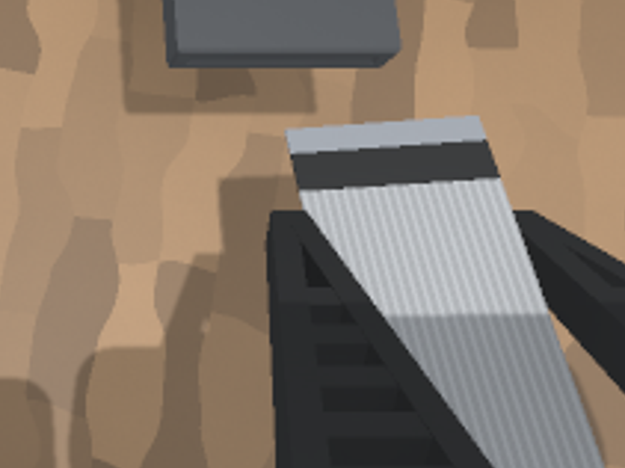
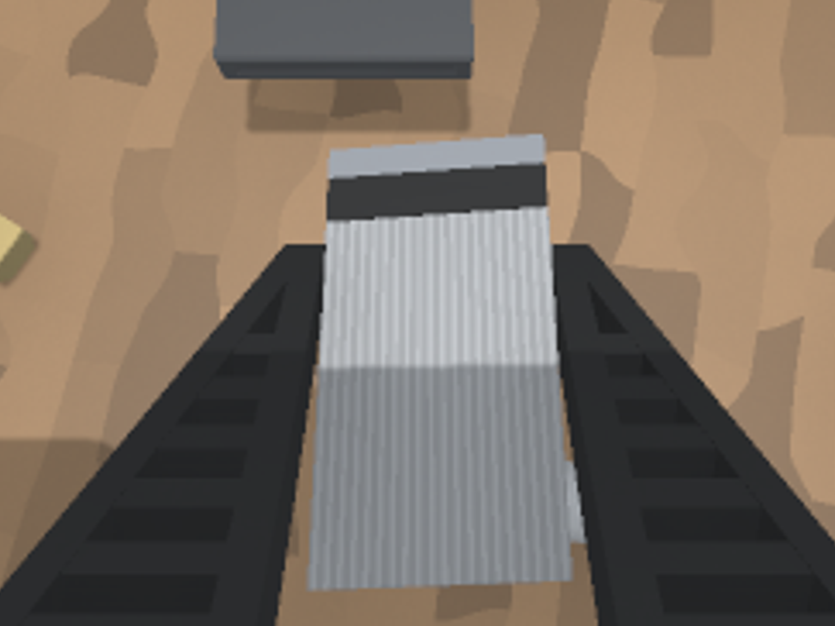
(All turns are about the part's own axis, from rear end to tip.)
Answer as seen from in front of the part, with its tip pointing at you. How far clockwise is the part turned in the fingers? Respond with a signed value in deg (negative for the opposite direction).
7.4
